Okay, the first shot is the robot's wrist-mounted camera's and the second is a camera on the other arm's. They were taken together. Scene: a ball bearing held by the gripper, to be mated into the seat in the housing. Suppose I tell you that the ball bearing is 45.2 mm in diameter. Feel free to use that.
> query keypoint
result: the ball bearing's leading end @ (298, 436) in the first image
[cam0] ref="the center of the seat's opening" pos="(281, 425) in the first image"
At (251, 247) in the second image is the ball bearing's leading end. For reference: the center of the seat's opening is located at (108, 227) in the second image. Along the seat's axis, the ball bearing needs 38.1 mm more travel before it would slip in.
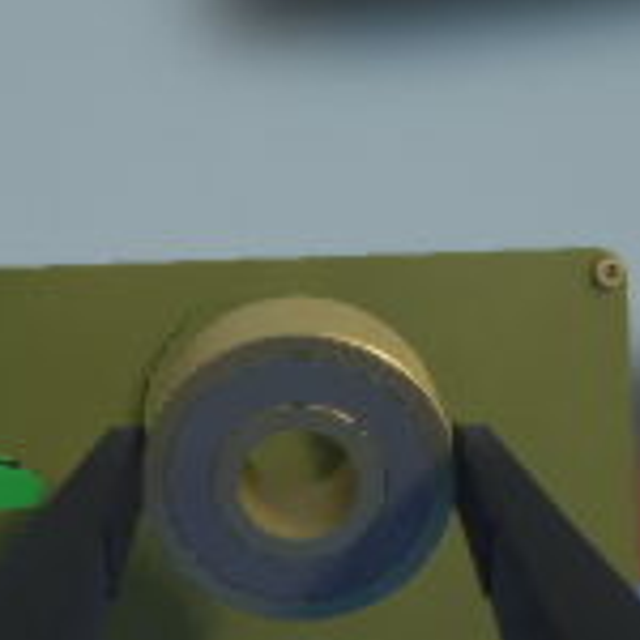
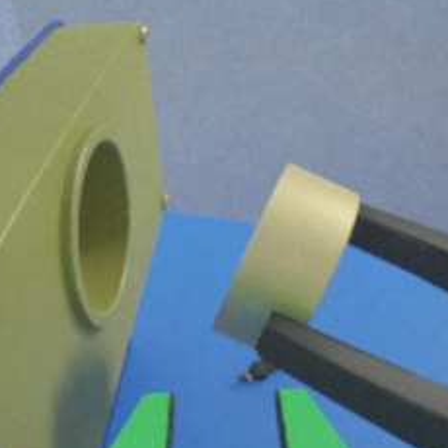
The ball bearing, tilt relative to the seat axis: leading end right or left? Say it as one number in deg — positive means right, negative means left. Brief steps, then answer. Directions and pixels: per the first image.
Leading end at (298, 436)
10 mm back along its center line: (298, 461)
If it were straight, that would be at (315, 439)
The difference has a component of 15.2 px left
At about 6.47 px/mm, that's 15.2 / 6.47 = 2.3 mm
Its tail end leans asin(2.3 / 10) = 13° that way, so its leading end points right
Answer: 13

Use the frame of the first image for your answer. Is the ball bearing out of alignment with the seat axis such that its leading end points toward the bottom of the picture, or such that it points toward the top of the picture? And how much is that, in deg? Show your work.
Leading end at (298, 436)
10 mm back along its center line: (298, 461)
If it were straight, that would be at (315, 439)
The difference has a component of 22.3 px toward the bottom of the picture
At about 6.69 px/mm, that's 22.3 / 6.69 = 3.3 mm
Its tail end leans asin(3.3 / 10) = 19° that way, so its leading end points toward the top of the picture
Answer: up, 19°
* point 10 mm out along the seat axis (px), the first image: (294, 427)
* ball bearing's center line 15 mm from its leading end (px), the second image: (306, 272)
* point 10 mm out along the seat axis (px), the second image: (144, 228)
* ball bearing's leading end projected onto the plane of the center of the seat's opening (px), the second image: (102, 243)
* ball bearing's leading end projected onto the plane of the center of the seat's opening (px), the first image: (248, 428)
